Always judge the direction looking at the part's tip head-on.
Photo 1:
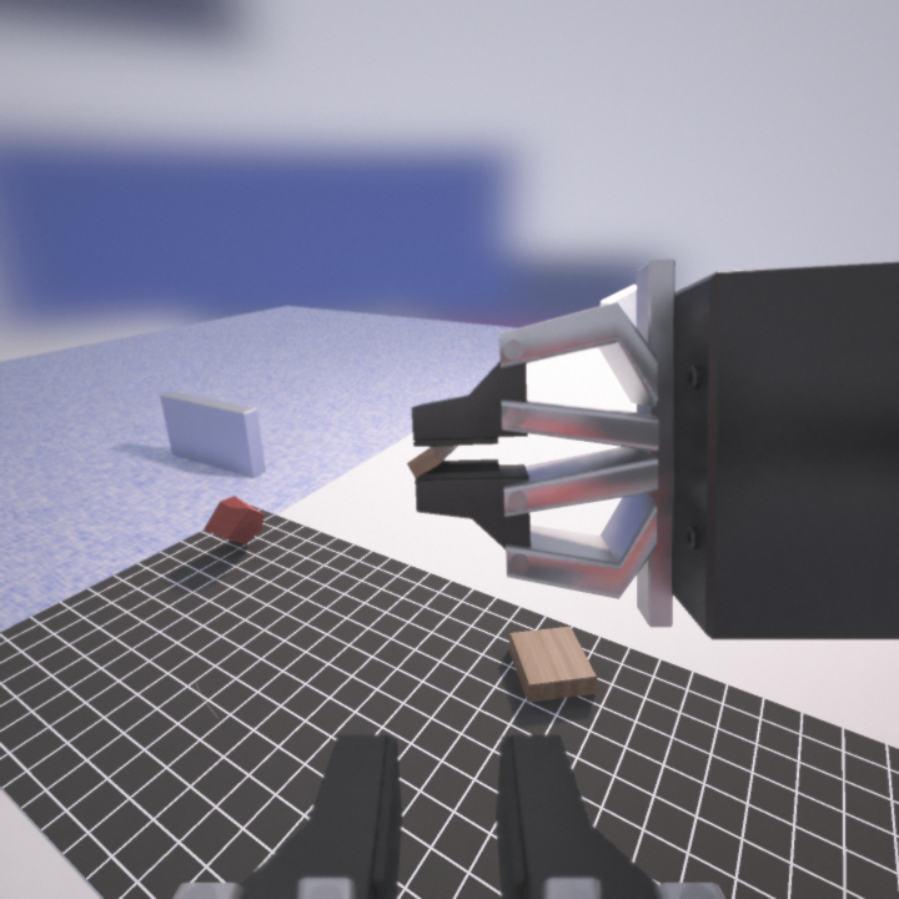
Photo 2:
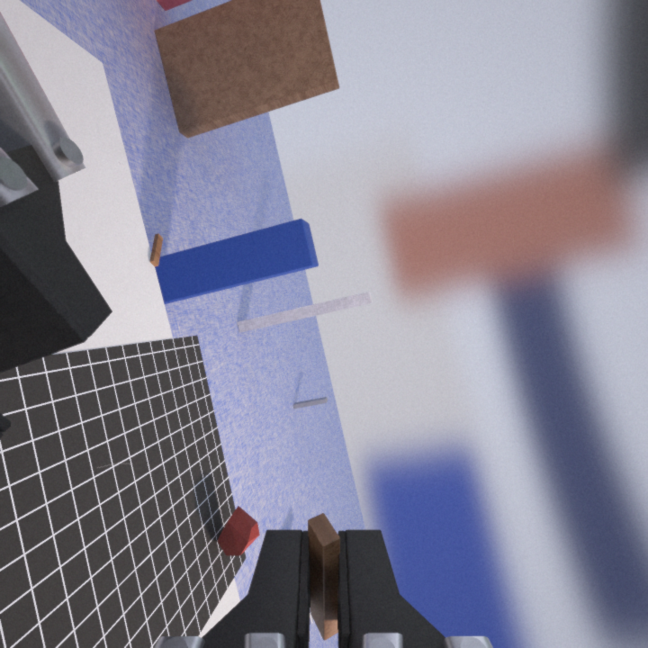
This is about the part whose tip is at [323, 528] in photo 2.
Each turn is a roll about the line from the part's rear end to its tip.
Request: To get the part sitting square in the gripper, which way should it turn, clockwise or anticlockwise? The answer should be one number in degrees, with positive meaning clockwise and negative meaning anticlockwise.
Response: 28
